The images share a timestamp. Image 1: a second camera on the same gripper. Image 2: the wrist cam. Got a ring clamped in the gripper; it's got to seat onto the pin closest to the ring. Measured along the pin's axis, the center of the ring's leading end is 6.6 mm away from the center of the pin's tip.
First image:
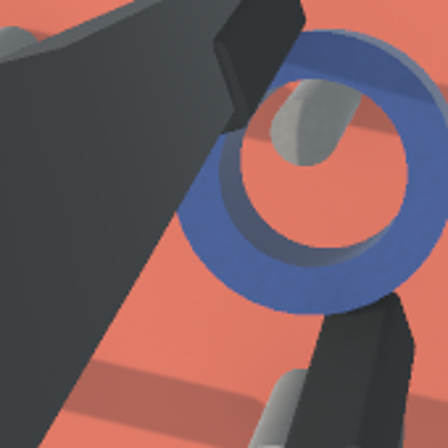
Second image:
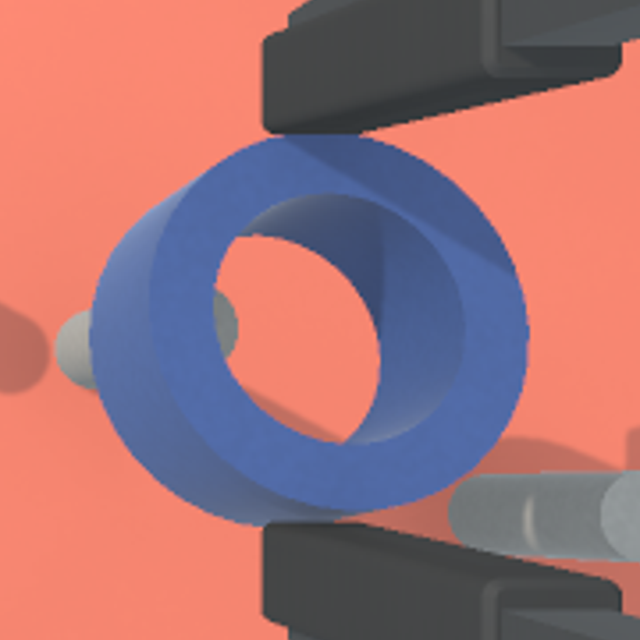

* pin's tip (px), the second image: [192, 327]
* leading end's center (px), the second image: [264, 350]

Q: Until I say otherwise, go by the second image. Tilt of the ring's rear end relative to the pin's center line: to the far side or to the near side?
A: far side
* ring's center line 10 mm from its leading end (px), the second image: [328, 321]
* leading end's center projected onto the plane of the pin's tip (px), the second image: [228, 356]
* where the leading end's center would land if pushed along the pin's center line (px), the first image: [336, 146]
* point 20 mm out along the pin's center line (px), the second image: [305, 301]

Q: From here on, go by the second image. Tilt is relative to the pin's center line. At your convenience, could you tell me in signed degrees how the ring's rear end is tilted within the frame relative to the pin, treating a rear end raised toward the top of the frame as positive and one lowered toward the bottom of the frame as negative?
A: +6°

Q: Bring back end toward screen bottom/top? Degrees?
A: Toward screen bottom, 6°
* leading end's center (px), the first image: [328, 160]
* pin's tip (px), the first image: [304, 132]

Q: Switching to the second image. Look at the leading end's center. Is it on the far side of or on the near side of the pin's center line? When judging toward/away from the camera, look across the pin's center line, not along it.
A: far side
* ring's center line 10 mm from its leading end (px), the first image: [315, 171]
